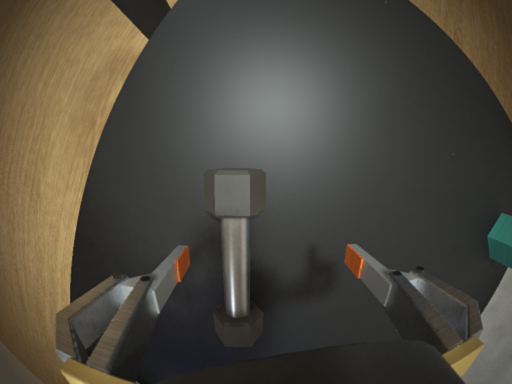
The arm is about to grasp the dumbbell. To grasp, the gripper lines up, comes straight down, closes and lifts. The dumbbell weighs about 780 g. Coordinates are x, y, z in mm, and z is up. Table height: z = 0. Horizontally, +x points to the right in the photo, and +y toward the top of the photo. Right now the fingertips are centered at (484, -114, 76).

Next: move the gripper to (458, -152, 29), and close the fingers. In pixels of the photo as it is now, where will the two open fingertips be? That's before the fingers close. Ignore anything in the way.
(179, 269) and (290, 271)

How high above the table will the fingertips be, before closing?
29 mm

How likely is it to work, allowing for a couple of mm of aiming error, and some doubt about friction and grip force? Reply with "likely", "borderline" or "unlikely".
unlikely
